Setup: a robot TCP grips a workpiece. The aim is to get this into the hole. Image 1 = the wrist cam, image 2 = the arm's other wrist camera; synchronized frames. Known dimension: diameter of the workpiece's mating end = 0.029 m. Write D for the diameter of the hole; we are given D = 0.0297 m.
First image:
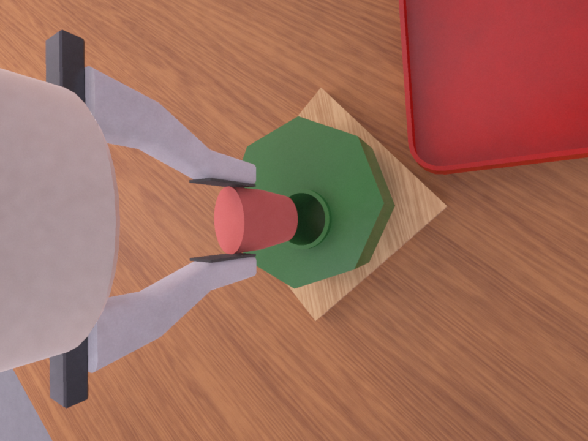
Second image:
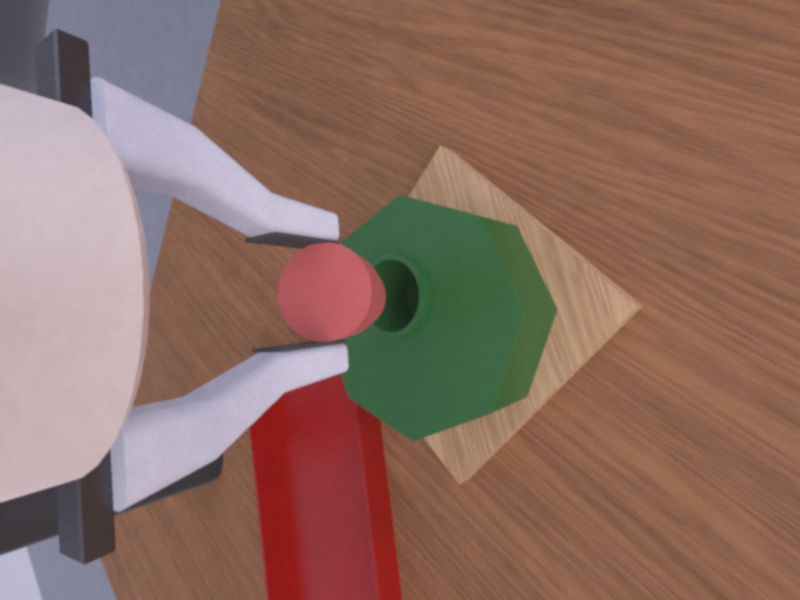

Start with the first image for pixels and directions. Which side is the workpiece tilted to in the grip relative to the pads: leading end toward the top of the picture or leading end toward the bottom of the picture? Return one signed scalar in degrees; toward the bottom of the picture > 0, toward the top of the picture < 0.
-2

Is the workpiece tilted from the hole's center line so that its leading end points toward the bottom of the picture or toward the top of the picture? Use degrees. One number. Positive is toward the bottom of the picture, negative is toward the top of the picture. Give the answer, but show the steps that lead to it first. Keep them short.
Leading end at (283, 218)
30 mm back along its center line: (229, 220)
If it were straight, that would be at (249, 218)
The difference has a component of 2.2 px toward the bottom of the picture
At about 2.28 px/mm, that's 2.2 / 2.28 = 1.0 mm
Its rear end leans asin(1.0 / 30) = 2° that way, so its leading end points toward the top of the picture
Answer: -2

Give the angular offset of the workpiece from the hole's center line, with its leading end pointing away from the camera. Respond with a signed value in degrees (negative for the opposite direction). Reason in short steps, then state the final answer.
If it were straight, the workpiece would be seen about 29° from end-on
It's seen about 55° from end-on
Its rear end leans 55 - 29 = 26° further from the camera, so its leading end points nearer to the camera
Answer: -26

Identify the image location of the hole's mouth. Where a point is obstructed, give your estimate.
(300, 219)

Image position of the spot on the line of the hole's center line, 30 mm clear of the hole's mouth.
(273, 219)

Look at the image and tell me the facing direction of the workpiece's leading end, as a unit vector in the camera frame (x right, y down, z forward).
[0.79, -0.04, 0.61]

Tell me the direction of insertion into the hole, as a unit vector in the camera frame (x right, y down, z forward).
[0.45, -0.01, 0.89]

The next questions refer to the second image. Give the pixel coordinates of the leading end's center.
(355, 297)

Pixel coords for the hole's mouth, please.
(389, 295)

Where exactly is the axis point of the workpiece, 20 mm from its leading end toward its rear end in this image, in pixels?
(336, 293)

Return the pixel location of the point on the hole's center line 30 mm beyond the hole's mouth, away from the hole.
(335, 296)

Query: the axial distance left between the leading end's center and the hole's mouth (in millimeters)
19.9

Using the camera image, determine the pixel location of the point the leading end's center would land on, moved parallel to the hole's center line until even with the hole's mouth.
(389, 296)

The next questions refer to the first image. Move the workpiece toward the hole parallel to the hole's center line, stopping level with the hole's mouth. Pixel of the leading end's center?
(300, 218)

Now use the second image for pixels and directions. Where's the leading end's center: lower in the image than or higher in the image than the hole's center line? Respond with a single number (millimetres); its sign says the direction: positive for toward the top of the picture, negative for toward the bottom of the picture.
-0.2

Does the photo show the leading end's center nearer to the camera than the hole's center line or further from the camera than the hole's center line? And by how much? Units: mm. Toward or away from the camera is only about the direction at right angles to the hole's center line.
0.0 mm
